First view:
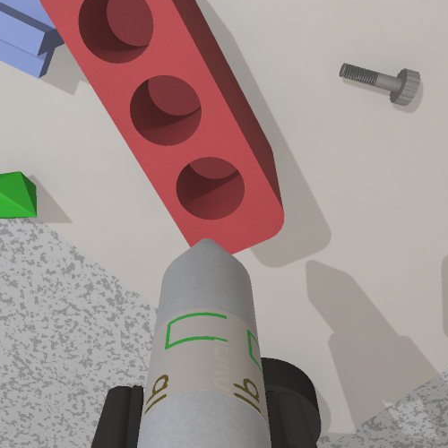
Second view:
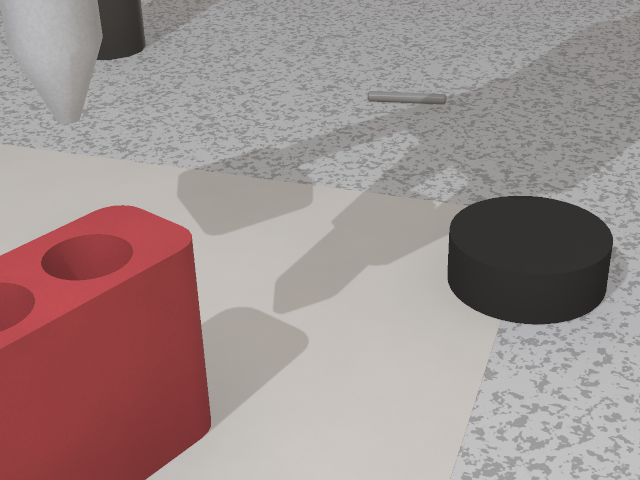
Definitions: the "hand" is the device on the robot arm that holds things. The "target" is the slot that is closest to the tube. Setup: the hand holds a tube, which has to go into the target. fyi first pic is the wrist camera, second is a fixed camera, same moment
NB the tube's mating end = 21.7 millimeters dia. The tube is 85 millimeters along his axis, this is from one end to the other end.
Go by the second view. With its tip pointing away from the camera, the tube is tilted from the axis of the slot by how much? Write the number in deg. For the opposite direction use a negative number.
-2.7

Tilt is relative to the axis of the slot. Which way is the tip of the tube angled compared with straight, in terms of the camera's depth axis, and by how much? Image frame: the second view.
Toward the camera, 2.7°

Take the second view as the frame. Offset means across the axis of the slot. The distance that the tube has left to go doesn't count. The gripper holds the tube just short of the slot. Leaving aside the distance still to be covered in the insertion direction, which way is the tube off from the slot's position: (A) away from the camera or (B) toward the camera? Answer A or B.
A

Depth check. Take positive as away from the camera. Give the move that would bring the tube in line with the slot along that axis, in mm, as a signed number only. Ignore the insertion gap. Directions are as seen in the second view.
-1.1
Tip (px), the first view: [207, 246]
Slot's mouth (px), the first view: [210, 189]
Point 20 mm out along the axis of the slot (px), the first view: [206, 215]
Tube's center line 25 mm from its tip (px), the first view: [206, 301]
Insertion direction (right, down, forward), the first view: [0.12, -0.40, 0.91]
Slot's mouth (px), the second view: [87, 256]
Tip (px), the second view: [68, 120]
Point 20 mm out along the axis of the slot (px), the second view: [75, 187]
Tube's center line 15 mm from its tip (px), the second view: [58, 60]
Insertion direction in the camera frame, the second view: [0.03, 0.87, 0.50]
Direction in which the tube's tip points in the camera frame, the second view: [0.04, 0.89, 0.46]
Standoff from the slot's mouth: 37.6 mm
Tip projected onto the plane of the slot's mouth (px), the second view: [90, 253]
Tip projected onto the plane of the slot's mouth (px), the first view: [213, 192]
